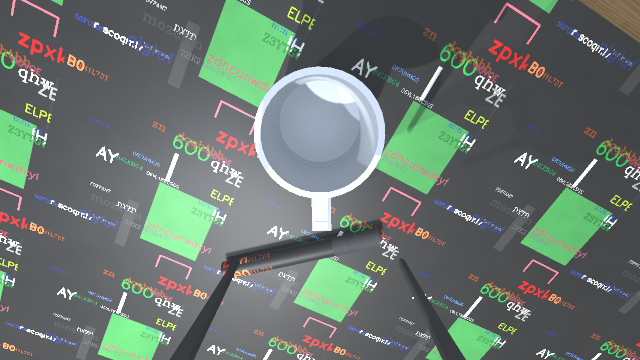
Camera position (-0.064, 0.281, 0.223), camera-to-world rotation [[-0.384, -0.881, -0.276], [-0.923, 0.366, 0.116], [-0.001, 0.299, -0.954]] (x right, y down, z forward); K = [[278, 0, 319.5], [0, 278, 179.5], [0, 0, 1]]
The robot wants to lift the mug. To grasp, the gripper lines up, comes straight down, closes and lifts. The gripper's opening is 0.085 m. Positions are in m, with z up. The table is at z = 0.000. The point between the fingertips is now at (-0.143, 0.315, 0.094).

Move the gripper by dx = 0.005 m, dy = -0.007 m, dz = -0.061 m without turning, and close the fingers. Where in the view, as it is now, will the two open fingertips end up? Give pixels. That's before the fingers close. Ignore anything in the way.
(267, 203) and (382, 204)

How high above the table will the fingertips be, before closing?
0.033 m

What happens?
It's held firmly, and lifts cleanly.

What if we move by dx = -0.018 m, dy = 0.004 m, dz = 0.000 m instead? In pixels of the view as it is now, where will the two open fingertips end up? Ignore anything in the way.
(248, 289) and (402, 290)

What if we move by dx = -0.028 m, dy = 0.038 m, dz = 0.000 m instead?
(202, 321) and (350, 322)
